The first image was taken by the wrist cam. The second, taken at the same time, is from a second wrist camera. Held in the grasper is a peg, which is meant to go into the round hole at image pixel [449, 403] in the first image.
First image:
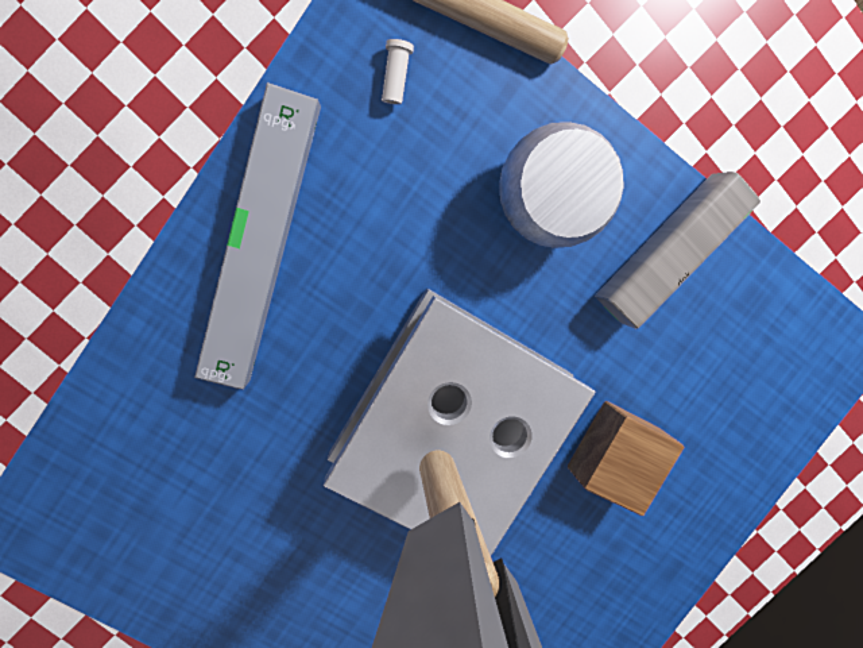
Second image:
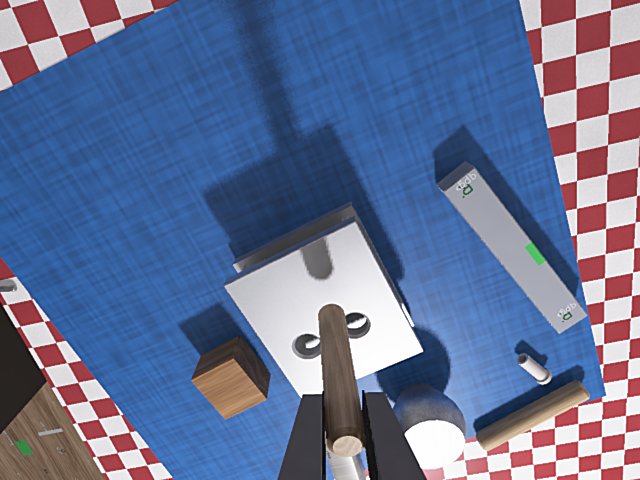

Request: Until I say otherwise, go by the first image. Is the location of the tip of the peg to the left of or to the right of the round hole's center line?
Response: left
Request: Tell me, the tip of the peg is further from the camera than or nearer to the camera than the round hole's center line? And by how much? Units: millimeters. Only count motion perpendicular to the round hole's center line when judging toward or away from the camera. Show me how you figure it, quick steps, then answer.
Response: The first image: tip at [436, 465], round hole at [449, 403]
The second image: tip at [331, 313], round hole at [354, 325]
Let g be the gap along the axis, d the offset away from the first image's camera, and s the offset to the right in the first image
s ≈ -11.2 mm
In the first image it looks 16.8 mm out along the axis: 0.34 g + 0.94 d + 0.08 s = 16.8
In the second image it looks -6.6 mm out along the axis: 0.55 g - 0.3 d + 0.78 s = -6.6
Solving: g = 11.8 mm, d = 14.6 mm
Answer: 14.6 mm further
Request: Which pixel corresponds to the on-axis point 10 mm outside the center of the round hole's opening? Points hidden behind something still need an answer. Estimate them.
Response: [454, 413]
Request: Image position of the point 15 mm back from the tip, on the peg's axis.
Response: [442, 483]
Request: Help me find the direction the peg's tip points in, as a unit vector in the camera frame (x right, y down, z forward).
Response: [-0.11, -0.13, 0.99]
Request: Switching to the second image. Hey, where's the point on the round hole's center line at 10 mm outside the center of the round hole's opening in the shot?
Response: [356, 337]
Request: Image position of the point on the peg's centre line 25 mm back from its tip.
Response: [335, 348]
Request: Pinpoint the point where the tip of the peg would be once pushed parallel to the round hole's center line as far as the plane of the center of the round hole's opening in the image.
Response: [330, 299]
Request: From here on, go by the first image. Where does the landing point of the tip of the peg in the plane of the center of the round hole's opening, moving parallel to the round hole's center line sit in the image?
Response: [432, 451]
